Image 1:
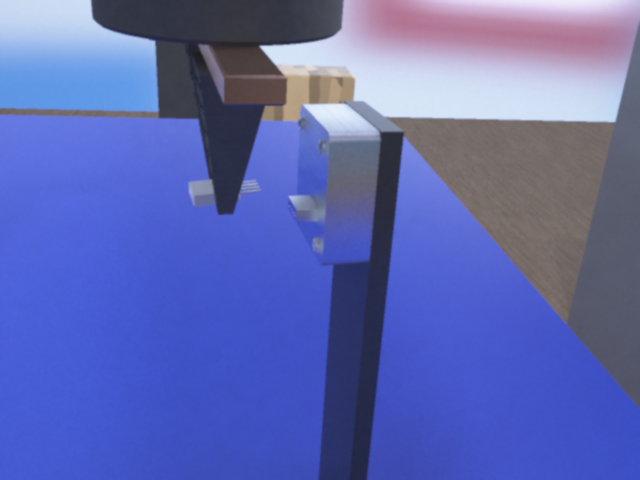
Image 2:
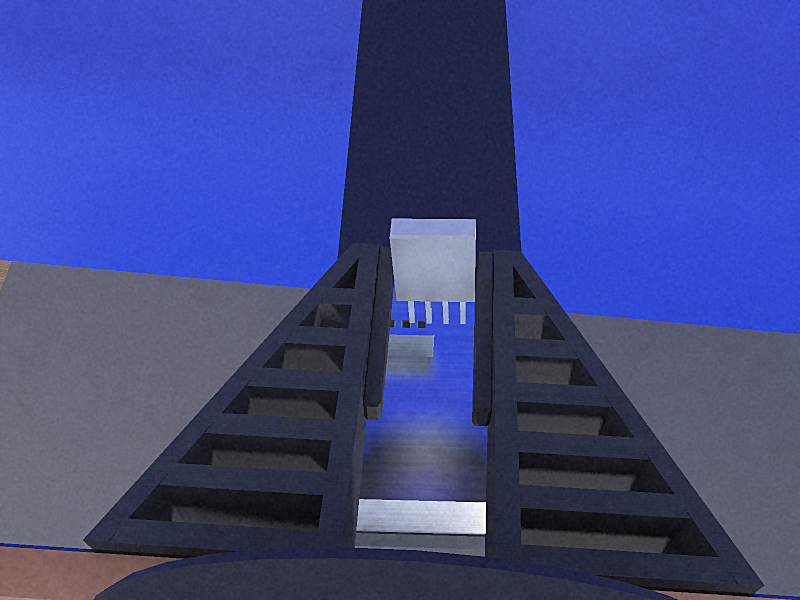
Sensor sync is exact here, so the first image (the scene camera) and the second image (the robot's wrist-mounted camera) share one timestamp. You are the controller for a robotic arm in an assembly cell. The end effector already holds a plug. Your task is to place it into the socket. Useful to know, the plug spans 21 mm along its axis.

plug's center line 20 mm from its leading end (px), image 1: x=193, y=194
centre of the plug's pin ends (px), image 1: x=258, y=186
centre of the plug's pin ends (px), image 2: x=437, y=321

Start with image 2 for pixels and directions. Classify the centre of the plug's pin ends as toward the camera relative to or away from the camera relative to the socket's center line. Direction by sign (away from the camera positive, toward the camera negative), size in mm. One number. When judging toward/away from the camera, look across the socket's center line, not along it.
-5.6

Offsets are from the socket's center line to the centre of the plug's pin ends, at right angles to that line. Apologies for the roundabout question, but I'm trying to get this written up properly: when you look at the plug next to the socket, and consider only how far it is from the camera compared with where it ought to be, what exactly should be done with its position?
Move it farther from the camera
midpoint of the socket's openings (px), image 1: x=292, y=208
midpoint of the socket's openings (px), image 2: x=398, y=323
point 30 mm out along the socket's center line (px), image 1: x=192, y=213
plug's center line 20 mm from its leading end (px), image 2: x=433, y=230
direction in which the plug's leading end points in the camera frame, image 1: [0.95, -0.14, 0.27]
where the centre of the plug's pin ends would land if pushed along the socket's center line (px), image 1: x=288, y=185

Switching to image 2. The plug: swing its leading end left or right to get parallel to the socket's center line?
left

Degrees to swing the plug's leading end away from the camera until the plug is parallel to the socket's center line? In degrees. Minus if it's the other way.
+4

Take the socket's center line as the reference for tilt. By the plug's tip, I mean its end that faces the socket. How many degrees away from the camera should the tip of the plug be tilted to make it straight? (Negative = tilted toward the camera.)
4°
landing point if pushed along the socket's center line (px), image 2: x=436, y=353
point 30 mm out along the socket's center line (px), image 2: x=395, y=203

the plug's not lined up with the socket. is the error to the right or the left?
to the right
